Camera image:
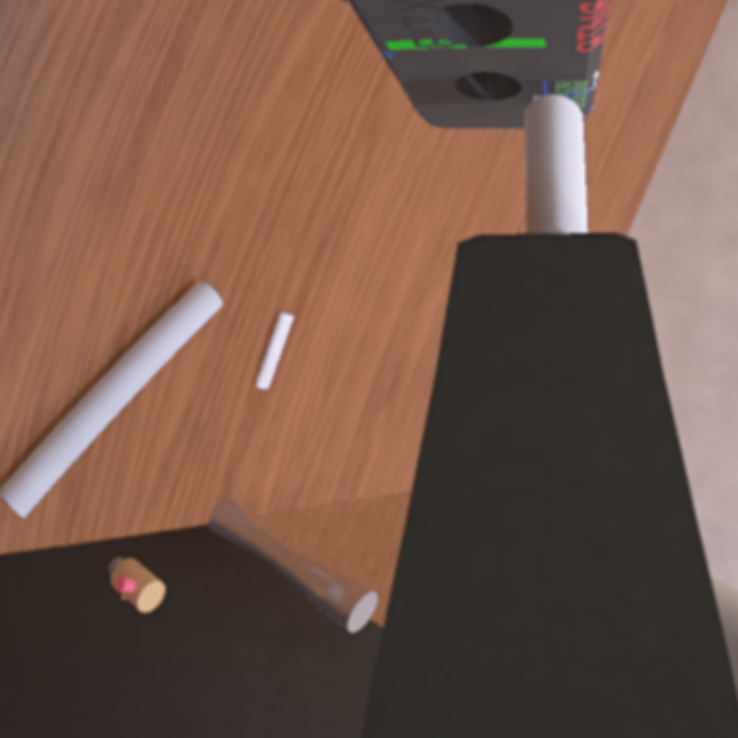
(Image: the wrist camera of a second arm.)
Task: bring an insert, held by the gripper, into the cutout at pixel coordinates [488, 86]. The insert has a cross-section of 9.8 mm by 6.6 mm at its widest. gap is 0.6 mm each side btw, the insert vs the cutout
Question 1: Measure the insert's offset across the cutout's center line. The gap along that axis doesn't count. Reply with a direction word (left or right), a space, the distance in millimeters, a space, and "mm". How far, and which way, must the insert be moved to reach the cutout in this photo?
left 7.6 mm
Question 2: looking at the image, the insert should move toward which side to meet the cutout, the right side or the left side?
the left side
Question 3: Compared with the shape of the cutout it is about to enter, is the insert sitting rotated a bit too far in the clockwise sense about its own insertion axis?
No
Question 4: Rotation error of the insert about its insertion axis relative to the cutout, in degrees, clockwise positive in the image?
-4.9
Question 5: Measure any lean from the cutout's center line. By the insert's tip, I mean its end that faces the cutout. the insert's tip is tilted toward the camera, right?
no
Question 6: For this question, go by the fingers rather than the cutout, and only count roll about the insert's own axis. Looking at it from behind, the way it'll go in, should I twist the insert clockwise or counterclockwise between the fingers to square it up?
clockwise
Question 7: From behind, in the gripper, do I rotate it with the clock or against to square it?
with
